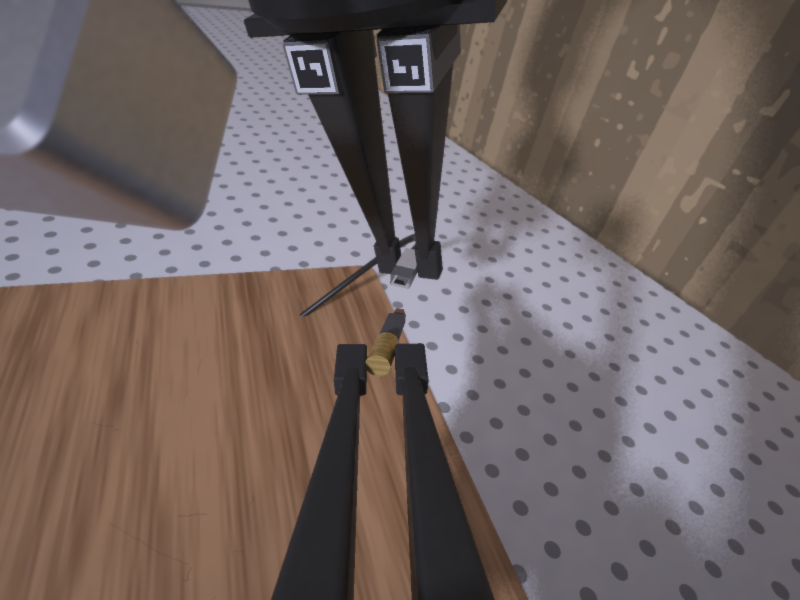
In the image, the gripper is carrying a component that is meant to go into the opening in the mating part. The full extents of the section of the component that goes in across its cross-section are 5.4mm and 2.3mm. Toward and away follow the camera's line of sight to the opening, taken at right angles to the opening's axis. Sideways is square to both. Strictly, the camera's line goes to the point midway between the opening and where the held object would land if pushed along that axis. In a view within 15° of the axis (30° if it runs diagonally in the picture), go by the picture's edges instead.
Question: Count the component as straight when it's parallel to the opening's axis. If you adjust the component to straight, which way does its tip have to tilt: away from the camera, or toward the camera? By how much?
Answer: Toward the camera, 21 degrees
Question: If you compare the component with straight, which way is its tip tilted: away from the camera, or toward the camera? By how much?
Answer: Away from the camera, 21 degrees
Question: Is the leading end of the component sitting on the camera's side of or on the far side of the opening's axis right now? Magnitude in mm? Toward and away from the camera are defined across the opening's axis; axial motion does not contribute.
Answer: 1.4 mm to the far side
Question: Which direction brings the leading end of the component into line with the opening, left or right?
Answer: left
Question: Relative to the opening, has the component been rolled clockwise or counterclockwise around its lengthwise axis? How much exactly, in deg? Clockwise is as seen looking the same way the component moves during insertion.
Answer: 5 degrees counterclockwise
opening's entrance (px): (399, 282)
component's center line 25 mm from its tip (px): (390, 334)
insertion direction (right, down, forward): [0.32, -0.61, 0.72]
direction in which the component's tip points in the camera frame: [0.16, -0.35, 0.92]
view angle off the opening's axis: 41 degrees
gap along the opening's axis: 15.8 mm
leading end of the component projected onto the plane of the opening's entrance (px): (410, 290)
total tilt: 21 degrees
